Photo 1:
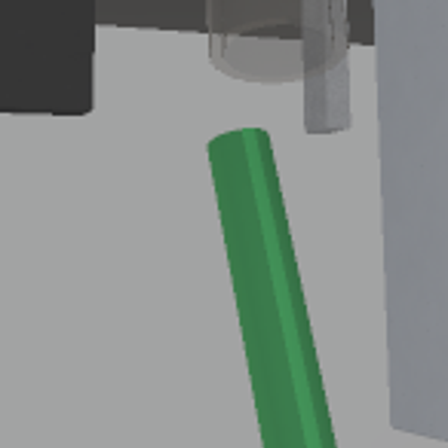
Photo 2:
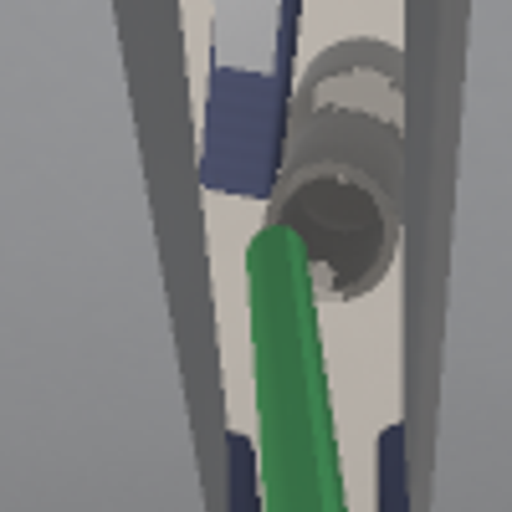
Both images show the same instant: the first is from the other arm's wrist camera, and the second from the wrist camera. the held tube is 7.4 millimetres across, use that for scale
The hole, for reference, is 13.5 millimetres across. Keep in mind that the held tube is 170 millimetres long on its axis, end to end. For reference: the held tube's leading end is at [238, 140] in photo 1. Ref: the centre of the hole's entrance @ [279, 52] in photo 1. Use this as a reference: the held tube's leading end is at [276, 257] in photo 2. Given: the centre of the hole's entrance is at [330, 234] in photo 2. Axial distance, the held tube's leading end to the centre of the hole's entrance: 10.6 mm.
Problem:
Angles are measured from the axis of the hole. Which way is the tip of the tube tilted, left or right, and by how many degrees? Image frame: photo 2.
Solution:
Left, 7.1 degrees
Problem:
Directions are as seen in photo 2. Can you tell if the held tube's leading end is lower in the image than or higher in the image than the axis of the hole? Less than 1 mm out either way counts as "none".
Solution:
none
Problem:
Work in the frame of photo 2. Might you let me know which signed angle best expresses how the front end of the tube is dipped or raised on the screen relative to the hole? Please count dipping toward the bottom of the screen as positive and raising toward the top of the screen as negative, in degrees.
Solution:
-4.6°
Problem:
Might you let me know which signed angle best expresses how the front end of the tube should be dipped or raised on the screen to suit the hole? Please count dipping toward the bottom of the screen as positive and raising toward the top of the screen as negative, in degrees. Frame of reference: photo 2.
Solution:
+4.6°
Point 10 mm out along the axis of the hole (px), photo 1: [285, 128]
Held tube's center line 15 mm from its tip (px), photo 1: [263, 267]
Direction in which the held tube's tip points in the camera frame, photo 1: [-0.21, -0.86, 0.46]
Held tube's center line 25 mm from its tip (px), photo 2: [285, 334]
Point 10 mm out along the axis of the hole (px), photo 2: [324, 254]
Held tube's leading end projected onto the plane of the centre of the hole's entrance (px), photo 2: [284, 235]
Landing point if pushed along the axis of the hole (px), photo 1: [233, 60]
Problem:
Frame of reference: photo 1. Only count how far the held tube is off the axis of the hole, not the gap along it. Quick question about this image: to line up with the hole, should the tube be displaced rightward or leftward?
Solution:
It should be displaced rightward.
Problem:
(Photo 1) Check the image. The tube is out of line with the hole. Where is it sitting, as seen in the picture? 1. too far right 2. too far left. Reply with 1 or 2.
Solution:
2
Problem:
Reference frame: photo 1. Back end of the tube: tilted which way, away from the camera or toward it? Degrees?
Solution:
Away from the camera, 3.2°
